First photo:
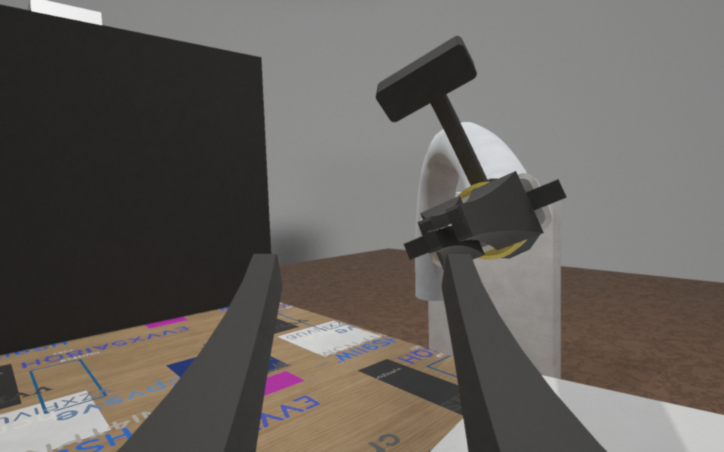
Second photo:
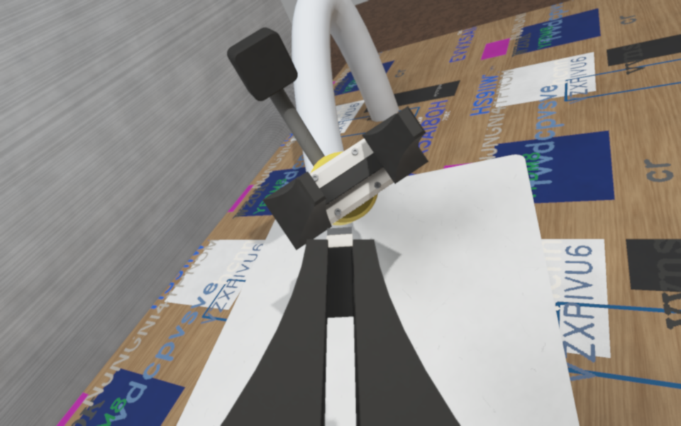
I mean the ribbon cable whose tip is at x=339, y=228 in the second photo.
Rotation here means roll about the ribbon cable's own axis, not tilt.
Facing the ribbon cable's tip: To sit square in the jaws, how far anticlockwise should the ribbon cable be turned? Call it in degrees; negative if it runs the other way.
5
